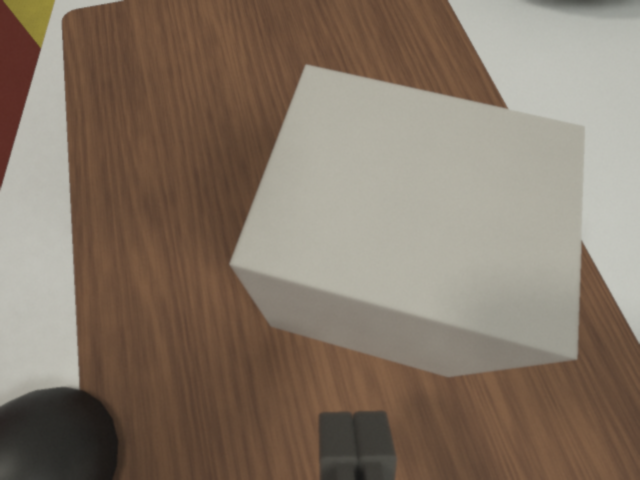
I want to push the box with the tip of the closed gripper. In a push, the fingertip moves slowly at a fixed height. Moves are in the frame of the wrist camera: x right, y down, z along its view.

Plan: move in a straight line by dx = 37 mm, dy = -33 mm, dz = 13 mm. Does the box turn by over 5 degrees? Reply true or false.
true

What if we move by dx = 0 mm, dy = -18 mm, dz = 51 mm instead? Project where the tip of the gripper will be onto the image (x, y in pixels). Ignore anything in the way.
(341, 333)

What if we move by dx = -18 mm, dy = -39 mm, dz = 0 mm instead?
(291, 303)
